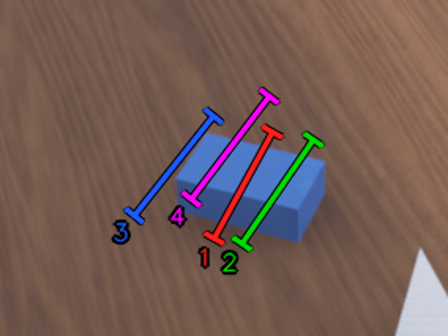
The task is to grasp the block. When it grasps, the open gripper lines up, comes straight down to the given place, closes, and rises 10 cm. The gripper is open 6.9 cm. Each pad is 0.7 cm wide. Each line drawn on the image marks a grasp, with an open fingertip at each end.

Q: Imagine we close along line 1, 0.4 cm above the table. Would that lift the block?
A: Yes.
